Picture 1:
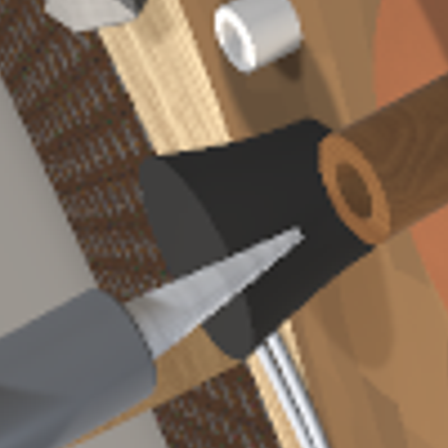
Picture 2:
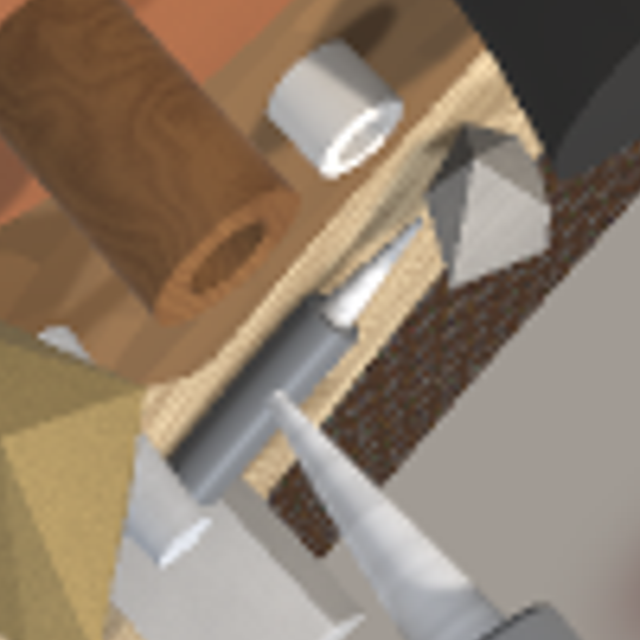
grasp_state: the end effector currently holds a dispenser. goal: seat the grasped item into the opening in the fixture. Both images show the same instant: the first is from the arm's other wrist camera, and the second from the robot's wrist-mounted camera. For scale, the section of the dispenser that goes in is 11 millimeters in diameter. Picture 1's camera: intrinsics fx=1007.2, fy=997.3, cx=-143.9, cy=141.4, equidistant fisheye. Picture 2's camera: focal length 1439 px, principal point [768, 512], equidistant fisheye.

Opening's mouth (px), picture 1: [353, 190]
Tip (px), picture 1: [297, 234]
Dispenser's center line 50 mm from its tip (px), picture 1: [53, 380]
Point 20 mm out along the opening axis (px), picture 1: [265, 237]
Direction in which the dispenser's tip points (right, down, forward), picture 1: [0.89, -0.42, 0.20]
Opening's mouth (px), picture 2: [228, 258]
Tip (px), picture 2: [274, 397]
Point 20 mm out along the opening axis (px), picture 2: [337, 378]
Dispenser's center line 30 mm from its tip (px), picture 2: [436, 608]
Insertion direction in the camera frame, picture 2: [-0.69, -0.72, -0.06]
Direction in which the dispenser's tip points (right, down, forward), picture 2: [-0.64, -0.76, 0.11]
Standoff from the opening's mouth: 18.5 mm
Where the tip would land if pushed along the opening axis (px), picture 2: [170, 279]
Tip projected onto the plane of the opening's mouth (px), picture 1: [381, 188]
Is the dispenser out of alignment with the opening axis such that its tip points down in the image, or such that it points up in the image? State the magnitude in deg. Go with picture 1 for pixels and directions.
Up, 4°
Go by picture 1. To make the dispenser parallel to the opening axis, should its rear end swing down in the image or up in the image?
Up
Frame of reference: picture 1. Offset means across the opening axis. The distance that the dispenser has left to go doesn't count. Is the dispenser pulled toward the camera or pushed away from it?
pulled
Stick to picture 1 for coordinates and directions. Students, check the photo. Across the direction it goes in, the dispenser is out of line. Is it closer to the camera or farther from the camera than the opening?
Closer
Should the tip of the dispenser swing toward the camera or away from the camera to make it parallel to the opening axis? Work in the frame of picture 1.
Toward
